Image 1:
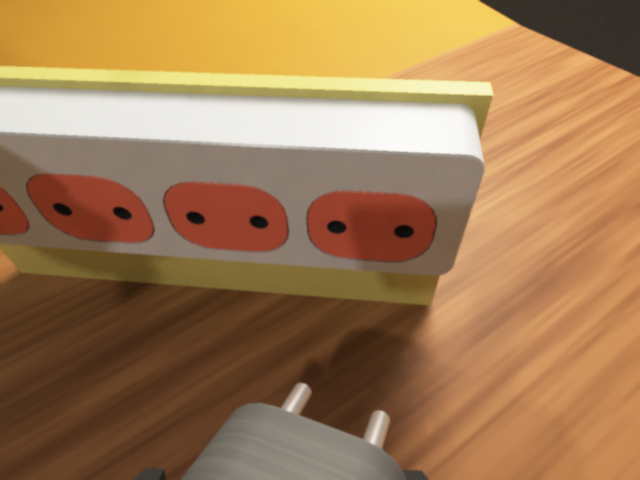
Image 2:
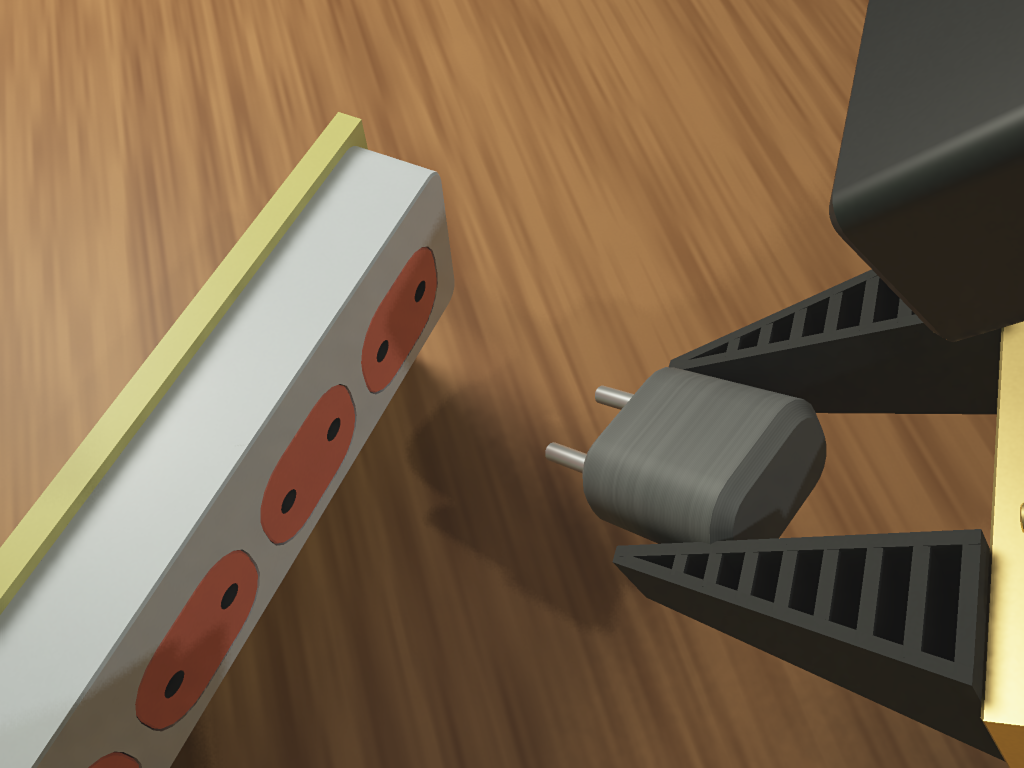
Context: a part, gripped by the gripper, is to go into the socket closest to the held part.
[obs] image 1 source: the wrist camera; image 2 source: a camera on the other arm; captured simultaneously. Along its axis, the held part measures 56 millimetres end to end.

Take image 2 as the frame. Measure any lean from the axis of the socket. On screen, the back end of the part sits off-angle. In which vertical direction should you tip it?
Down
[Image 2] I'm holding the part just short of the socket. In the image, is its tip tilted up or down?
Down
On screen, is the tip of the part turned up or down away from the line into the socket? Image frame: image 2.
down
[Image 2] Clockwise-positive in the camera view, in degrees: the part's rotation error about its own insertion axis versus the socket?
3°
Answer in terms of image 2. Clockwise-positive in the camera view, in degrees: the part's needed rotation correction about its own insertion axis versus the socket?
-3°
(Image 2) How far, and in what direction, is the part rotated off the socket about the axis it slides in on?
3 degrees clockwise
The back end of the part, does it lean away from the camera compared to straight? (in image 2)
No
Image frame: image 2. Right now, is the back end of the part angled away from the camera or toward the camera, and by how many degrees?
Toward the camera, 33 degrees
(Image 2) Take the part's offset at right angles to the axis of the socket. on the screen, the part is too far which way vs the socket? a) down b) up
a
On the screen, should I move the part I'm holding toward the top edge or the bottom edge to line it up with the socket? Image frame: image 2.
top
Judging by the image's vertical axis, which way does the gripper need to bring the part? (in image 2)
Up
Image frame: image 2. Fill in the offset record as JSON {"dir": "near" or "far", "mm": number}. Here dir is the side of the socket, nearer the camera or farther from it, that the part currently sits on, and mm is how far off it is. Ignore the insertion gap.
{"dir": "far", "mm": 5.9}
